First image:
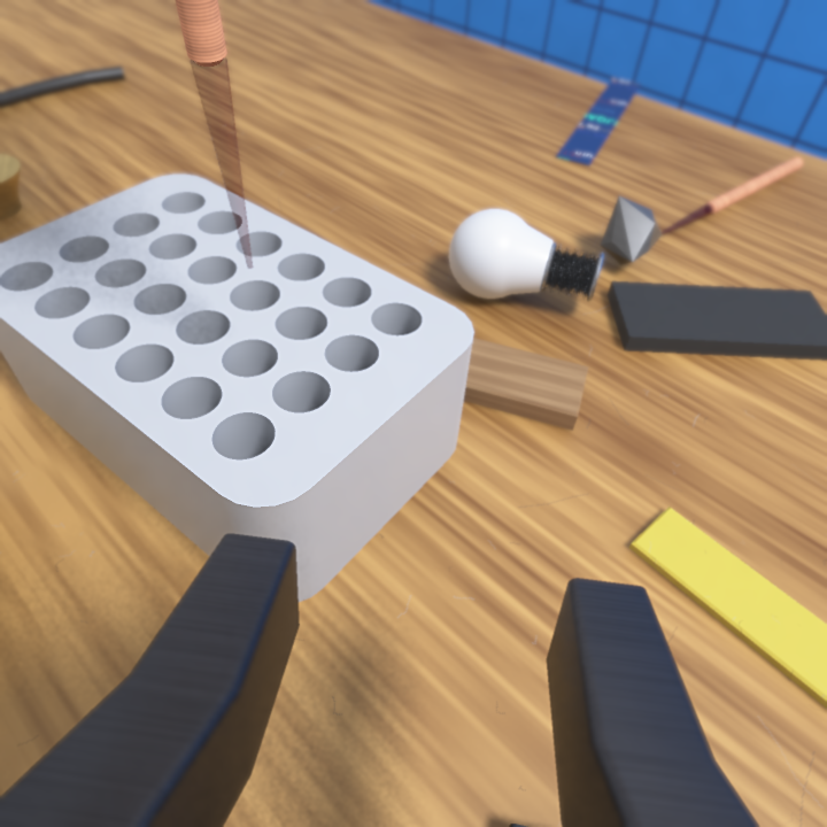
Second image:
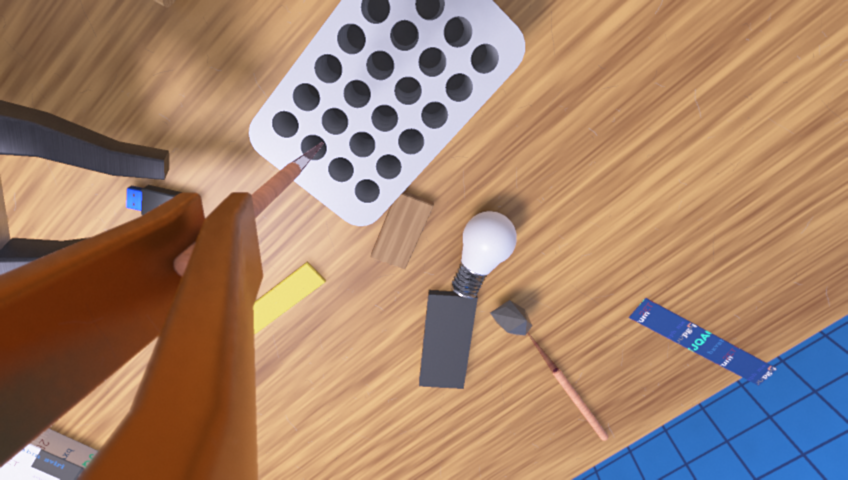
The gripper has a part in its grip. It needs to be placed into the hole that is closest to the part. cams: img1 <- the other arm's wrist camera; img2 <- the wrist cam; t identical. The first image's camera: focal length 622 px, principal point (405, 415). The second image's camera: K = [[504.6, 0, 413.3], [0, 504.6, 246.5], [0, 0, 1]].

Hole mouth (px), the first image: (250, 357)
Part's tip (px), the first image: (250, 267)
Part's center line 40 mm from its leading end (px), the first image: (204, 38)
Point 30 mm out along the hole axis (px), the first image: (225, 237)
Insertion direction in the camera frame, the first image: [-0.04, 0.67, 0.74]
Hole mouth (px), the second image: (334, 121)
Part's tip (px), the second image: (322, 143)
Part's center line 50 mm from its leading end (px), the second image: (281, 180)
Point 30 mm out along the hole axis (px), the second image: (324, 136)
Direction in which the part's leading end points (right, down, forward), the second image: [0.10, -0.42, 0.90]
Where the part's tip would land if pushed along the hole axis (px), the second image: (331, 130)
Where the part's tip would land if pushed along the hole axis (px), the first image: (267, 363)

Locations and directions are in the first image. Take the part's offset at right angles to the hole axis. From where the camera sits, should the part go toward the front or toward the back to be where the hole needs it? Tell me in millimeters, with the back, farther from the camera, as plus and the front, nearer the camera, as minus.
+2.8 mm

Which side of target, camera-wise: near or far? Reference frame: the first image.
Near.

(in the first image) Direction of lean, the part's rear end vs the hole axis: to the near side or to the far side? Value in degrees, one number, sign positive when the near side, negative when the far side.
5.9

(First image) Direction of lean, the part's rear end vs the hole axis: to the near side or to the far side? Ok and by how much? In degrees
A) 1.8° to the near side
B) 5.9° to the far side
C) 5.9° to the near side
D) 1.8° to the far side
C
